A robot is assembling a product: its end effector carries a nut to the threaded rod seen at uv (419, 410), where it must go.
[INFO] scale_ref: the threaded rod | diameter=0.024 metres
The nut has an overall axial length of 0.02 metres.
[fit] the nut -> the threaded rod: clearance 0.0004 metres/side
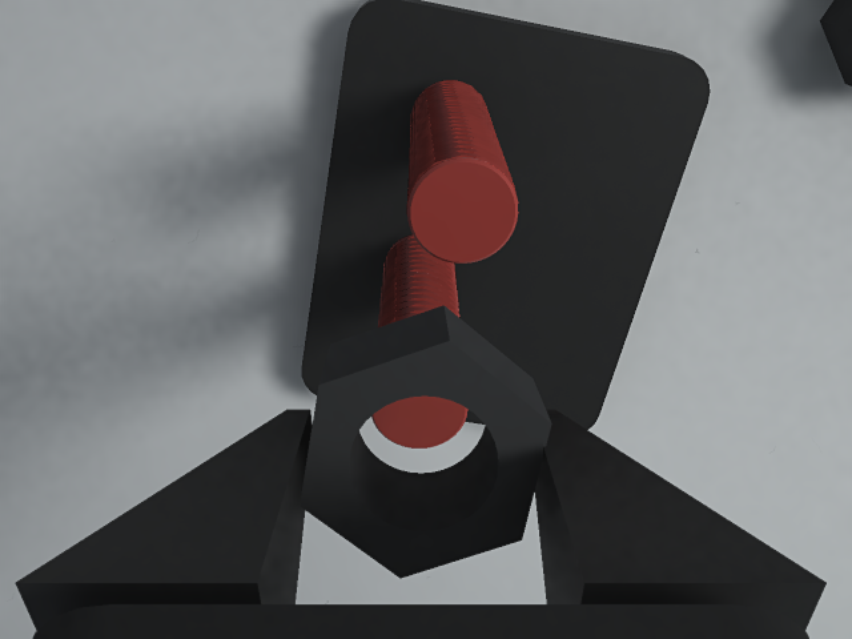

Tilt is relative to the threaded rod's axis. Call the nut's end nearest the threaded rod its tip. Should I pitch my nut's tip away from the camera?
No.
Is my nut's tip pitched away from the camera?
Yes.
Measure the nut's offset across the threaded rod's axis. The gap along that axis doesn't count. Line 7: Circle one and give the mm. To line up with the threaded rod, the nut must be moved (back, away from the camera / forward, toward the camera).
Back, away from the camera, 19 mm
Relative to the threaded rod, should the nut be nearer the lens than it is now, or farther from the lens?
Farther
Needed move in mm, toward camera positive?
-19 mm
